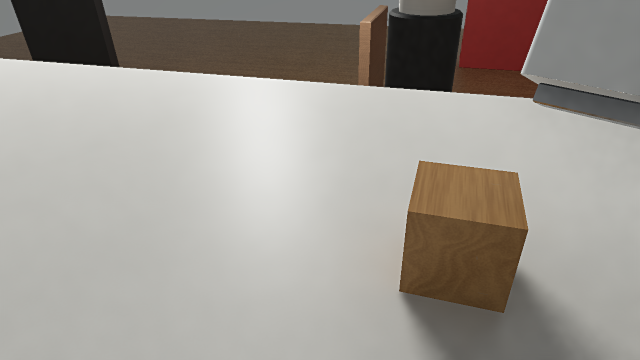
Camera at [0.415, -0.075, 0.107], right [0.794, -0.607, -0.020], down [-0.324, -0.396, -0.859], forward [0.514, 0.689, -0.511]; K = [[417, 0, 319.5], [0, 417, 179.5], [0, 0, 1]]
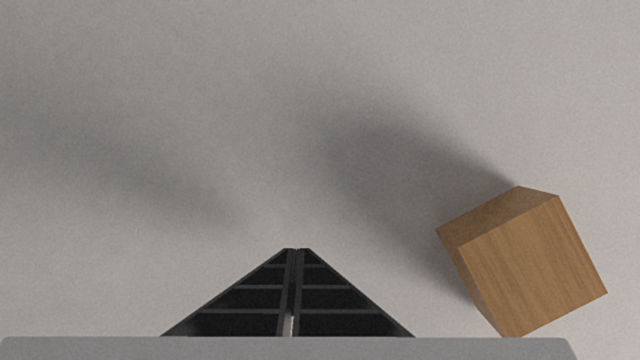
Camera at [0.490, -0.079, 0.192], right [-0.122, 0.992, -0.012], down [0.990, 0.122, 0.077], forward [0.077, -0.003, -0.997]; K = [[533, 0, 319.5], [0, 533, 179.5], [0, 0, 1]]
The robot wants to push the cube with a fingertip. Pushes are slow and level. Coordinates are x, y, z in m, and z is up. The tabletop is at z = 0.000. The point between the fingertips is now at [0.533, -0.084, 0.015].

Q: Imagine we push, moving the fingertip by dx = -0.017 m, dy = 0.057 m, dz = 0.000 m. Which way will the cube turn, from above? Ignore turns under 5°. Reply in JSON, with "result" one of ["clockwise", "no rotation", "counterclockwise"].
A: {"result": "clockwise"}

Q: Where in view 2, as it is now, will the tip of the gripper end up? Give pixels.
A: [471, 236]

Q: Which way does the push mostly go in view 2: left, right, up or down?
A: right

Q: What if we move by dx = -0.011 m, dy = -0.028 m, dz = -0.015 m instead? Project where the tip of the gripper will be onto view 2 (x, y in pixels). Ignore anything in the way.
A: [227, 217]
